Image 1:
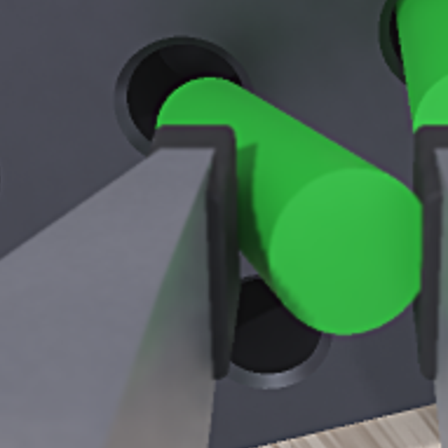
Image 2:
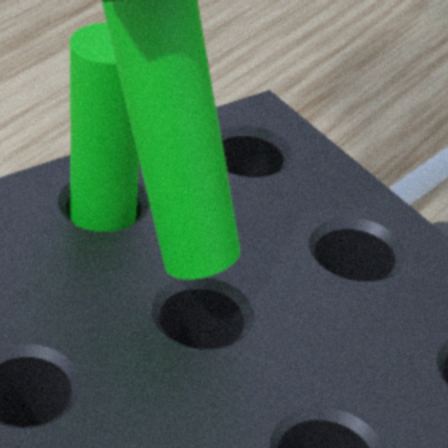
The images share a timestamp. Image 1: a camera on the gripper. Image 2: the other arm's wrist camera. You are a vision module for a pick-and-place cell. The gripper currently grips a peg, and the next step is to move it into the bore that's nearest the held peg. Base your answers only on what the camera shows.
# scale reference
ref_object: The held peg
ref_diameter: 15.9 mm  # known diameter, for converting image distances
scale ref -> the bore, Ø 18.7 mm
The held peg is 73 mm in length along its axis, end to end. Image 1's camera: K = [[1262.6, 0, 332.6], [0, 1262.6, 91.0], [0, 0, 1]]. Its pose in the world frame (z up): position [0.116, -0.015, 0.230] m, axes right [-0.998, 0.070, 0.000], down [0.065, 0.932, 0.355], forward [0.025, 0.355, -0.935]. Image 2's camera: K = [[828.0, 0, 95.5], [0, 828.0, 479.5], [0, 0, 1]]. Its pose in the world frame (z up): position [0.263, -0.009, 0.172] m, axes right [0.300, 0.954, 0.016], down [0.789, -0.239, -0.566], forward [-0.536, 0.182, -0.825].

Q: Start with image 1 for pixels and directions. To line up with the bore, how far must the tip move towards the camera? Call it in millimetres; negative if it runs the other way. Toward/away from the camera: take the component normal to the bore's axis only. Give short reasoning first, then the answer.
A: Image 1: tip at (209, 130), bore at (184, 104)
Image 2: tip at (202, 258), bore at (202, 312)
Let g be the gap along the axis, d the offset away from image 1's camera, and s the offset to the right in image 1
s ≈ 4.7 mm
In image 1 it looks 2.7 mm out along the axis: 0.38 g + 0.92 d - 0.03 s = 2.7
In image 2 it looks 10.9 mm out along the axis: 0.73 g + 0.1 d + 0.68 s = 10.9
Solving: g = 10.7 mm, d = -1.3 mm
Answer: -1.3

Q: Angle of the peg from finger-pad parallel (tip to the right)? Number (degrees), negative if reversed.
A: -16

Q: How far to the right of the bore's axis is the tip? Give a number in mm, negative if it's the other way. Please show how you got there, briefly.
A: Tip at (209, 130), bore at (184, 104)
Gap along the axis ≈ 10.8 mm
Pushed straight in, it lands at (215, 104)
Its miss has a component of 29.8 px to the right
Scale that way ≈ 6.41 px/mm
Offset = 29.8 / 6.41 = 4.6 mm
Answer: 4.6

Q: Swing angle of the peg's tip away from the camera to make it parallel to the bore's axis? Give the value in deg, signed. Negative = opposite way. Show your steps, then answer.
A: Tip at (209, 130)
50 mm back along its center line: (291, 200)
If it were straight, that would be at (168, 302)
The difference has a component of 115.4 px nearer to the camera
At about 7.99 px/mm, that's 115.4 / 7.99 = 14.4 mm
Its tail end leans asin(14.4 / 50) = 17° that way, so its tip points further from the camera
Answer: -17

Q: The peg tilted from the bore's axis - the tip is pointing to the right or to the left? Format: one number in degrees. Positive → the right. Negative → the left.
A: -12

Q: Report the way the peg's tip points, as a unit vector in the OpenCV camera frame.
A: [-0.28, -0.13, 0.95]

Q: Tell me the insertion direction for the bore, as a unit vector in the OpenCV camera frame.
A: [0.00, -0.36, 0.93]

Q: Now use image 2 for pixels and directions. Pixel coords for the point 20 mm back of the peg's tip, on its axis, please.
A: (183, 166)

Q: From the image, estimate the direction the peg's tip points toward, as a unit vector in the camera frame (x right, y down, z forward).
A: [0.26, 0.71, 0.65]

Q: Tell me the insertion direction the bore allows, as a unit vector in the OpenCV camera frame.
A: [-0.02, 0.57, 0.82]

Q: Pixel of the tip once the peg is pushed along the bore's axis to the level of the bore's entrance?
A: (196, 296)
